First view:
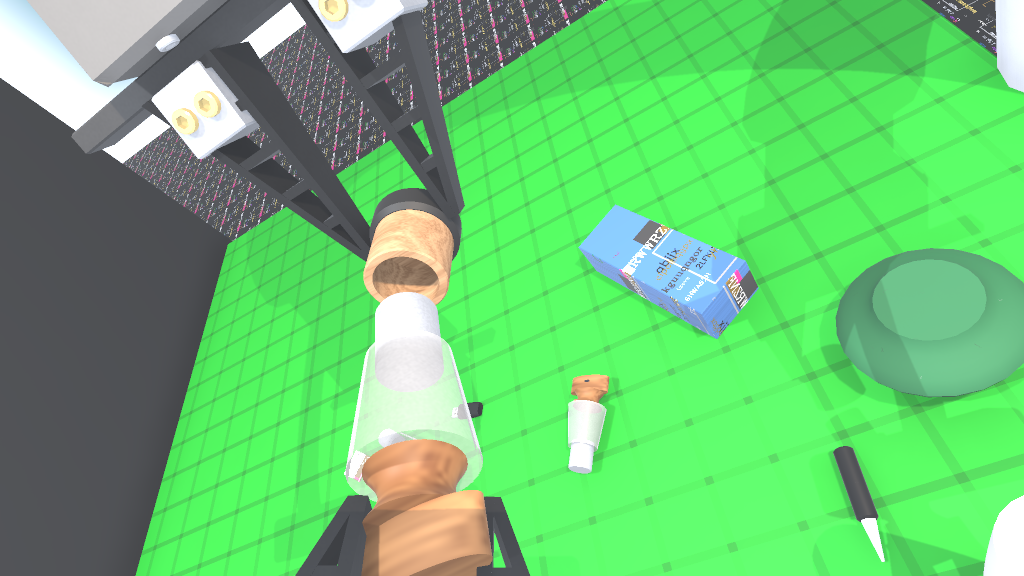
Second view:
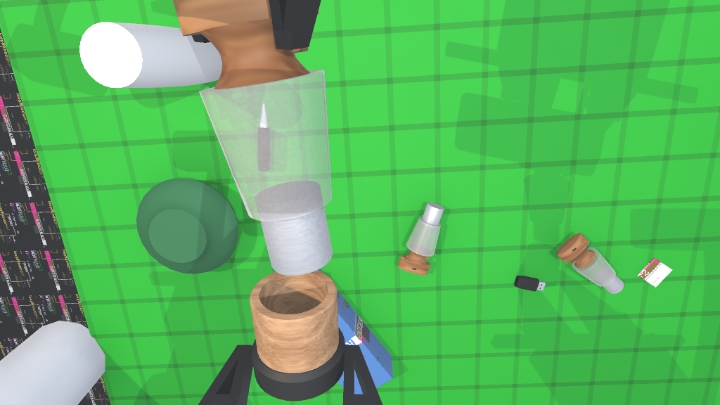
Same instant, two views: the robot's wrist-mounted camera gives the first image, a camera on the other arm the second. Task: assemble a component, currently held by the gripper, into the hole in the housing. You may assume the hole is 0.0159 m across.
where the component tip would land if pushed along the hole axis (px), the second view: (304, 281)
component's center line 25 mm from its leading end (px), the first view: (411, 398)
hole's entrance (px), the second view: (293, 291)
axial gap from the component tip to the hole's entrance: 6.0 mm
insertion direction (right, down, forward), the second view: [0.01, 0.90, 0.44]
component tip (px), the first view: (406, 313)
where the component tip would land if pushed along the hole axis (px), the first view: (410, 296)
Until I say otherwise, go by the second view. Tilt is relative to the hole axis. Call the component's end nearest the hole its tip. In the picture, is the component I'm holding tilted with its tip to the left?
No
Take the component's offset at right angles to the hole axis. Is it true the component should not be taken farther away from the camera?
Yes
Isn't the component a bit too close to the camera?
No
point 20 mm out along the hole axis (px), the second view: (286, 216)
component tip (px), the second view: (302, 260)
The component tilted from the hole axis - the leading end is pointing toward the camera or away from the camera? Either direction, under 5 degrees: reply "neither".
toward
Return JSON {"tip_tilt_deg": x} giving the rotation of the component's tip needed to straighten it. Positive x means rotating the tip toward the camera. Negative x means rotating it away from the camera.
{"tip_tilt_deg": -7}
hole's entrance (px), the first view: (406, 282)
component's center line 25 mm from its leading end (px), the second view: (280, 158)
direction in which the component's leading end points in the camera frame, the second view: [0.15, 0.93, 0.35]
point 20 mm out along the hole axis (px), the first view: (393, 345)
